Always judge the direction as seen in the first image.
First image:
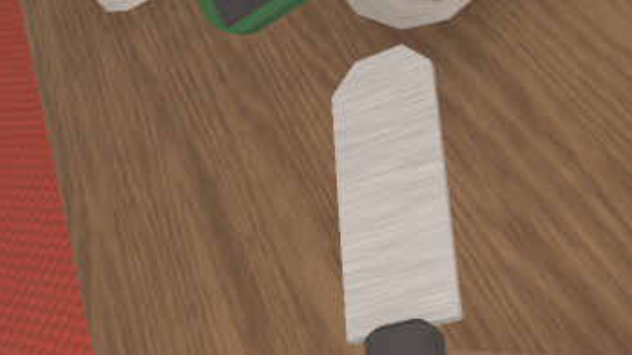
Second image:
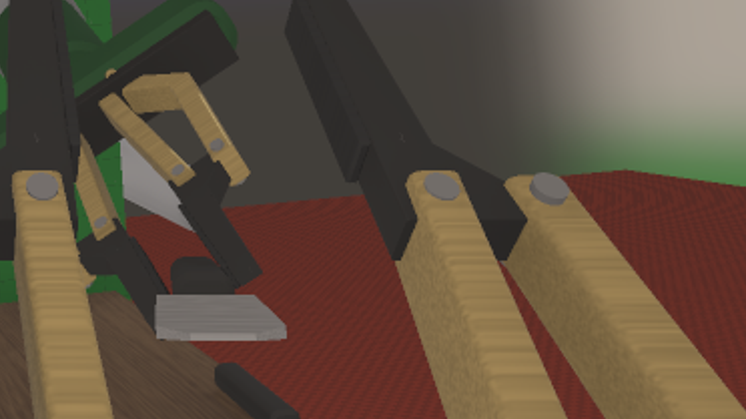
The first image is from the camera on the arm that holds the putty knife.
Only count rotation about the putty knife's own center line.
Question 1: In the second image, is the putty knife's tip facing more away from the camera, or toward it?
Toward
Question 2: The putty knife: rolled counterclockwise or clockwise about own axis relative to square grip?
Counterclockwise
